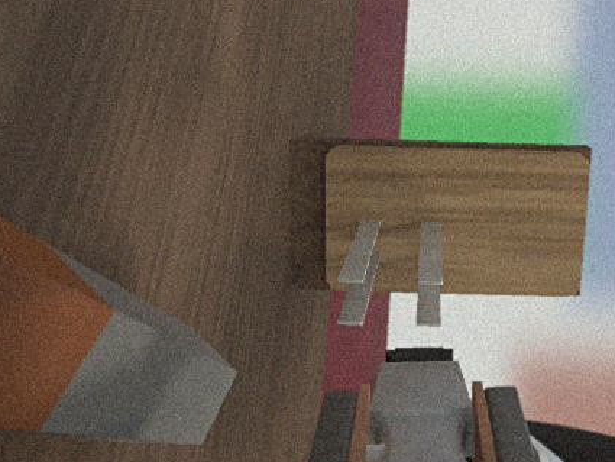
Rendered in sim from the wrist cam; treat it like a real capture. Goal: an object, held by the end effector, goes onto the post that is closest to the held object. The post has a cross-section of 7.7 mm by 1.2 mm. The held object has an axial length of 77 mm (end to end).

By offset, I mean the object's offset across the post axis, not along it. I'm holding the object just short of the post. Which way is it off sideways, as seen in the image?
Left.
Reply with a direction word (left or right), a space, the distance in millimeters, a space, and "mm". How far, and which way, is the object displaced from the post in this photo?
left 2.3 mm
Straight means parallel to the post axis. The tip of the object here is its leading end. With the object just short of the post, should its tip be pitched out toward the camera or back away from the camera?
Out toward the camera
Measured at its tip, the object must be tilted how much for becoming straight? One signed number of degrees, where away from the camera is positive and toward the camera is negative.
-18°
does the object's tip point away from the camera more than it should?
yes
